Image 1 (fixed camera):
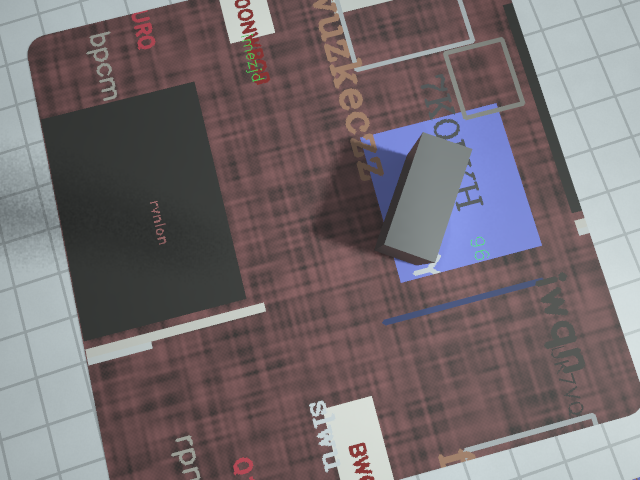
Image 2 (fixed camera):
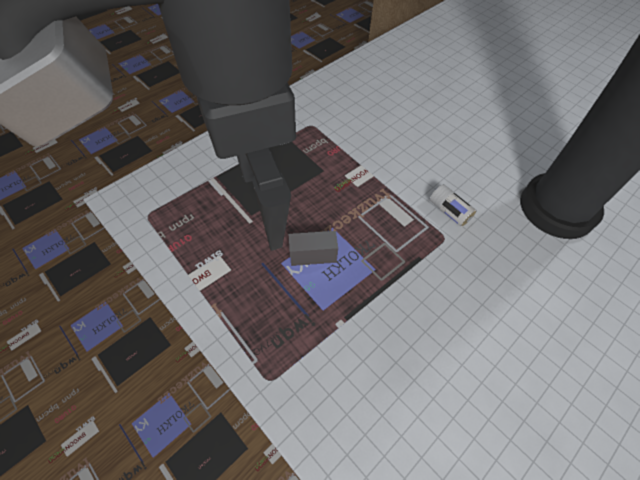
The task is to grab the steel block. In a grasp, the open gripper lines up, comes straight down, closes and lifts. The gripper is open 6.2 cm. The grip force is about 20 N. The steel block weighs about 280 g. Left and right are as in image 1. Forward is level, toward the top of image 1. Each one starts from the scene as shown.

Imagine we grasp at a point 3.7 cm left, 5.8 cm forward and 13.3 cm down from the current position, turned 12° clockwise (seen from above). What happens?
It's held firmly, and lifts cleanly.

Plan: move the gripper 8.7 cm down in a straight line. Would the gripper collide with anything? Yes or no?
No

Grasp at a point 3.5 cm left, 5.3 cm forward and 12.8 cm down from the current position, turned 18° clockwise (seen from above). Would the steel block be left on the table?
No

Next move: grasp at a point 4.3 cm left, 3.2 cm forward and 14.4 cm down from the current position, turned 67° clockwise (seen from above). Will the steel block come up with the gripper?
No.

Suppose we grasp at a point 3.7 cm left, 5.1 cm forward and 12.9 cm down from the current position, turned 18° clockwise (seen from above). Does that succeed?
Yes

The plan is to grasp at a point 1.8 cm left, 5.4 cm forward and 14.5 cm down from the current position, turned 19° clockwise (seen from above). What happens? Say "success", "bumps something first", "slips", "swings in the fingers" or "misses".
success

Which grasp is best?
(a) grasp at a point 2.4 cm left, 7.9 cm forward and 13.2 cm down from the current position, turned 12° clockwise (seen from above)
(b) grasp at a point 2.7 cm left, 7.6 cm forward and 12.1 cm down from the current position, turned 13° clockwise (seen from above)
(a)

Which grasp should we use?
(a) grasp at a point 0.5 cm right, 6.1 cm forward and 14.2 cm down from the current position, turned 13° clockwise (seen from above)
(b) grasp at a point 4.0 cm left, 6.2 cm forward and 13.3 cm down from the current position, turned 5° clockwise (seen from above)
(b)
